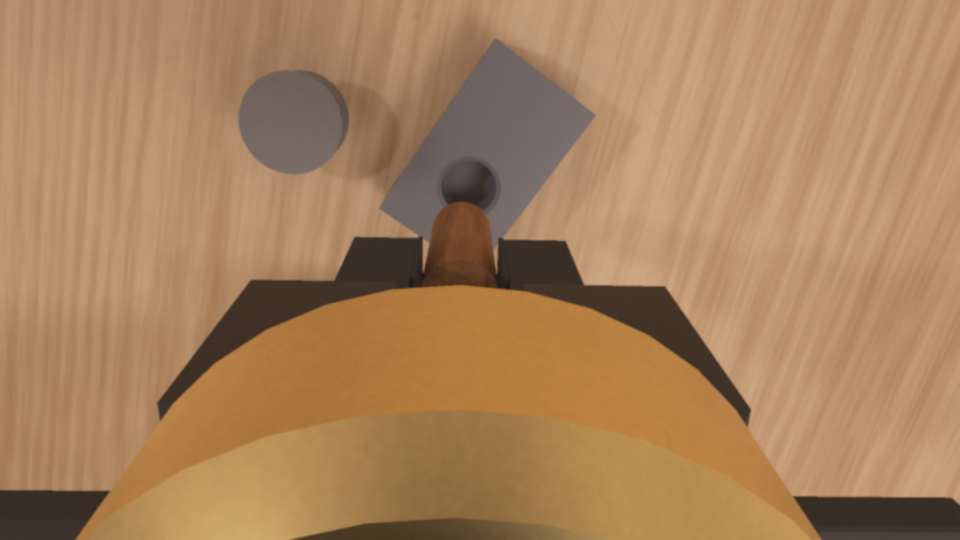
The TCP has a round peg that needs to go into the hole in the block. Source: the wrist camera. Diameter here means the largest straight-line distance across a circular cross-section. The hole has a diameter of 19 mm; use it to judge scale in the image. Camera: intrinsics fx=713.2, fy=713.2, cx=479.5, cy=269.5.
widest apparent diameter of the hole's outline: 55 px
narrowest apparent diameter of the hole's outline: 54 px
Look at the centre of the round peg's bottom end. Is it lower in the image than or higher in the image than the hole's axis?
lower
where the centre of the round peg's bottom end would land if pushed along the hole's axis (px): (461, 198)
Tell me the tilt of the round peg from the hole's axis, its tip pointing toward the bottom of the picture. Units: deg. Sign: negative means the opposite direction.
2
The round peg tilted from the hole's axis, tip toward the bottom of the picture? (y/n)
yes
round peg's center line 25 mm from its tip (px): (460, 252)
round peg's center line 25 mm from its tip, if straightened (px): (461, 255)
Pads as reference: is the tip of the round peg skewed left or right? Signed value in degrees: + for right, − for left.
0
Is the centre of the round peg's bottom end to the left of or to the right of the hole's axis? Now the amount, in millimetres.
2 mm left
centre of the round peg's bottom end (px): (461, 230)
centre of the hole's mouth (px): (468, 188)
